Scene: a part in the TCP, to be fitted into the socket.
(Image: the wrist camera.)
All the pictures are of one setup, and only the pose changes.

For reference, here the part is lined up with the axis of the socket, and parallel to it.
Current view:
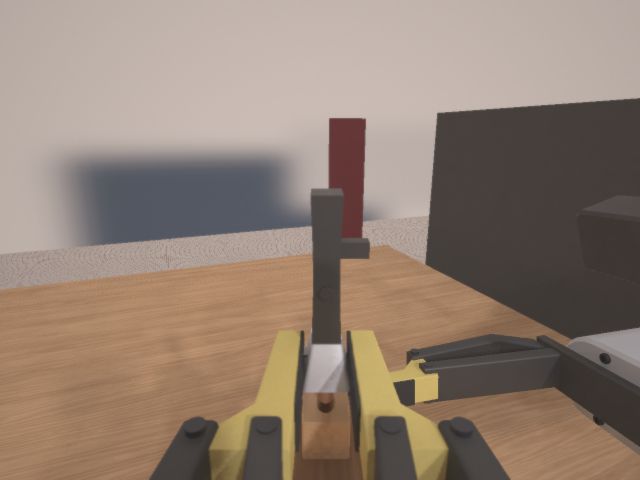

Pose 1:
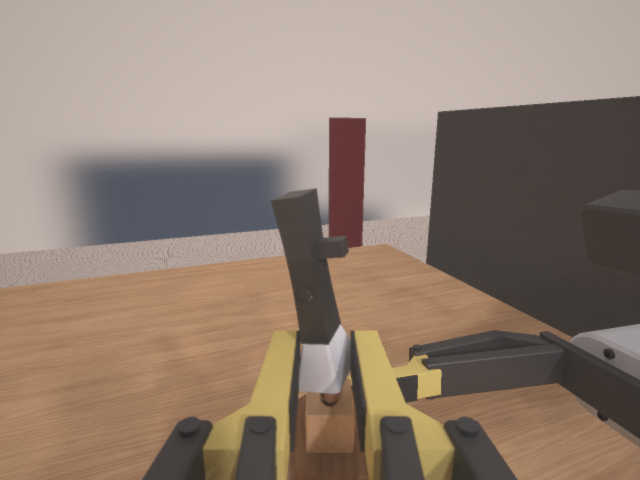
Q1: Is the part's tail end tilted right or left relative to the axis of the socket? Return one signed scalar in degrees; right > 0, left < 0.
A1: -10.2
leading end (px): [333, 393]
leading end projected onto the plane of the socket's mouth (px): [333, 395]

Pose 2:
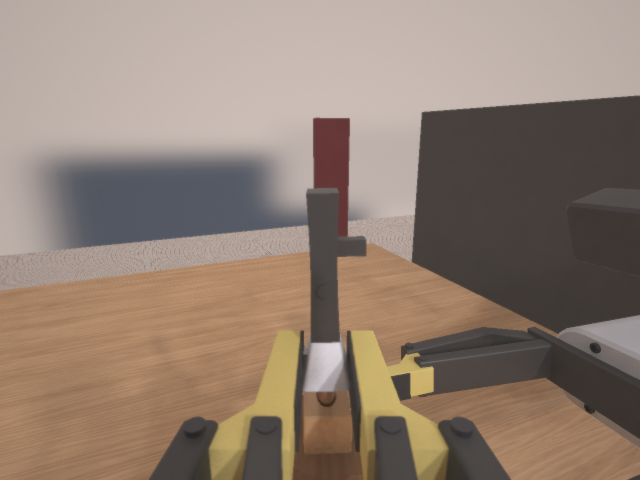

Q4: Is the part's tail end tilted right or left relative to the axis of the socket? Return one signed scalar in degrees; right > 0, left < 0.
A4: -1.2
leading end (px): [326, 394]
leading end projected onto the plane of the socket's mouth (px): [326, 395]

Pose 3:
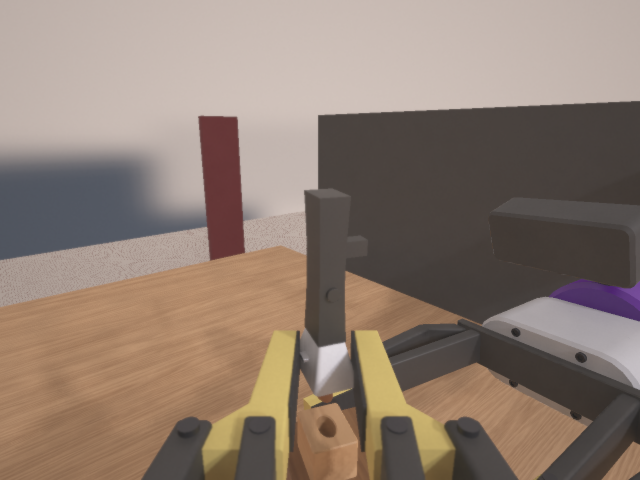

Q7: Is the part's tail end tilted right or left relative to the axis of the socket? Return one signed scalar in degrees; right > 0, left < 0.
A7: 0.5
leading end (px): [323, 393]
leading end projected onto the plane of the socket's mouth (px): [323, 419]
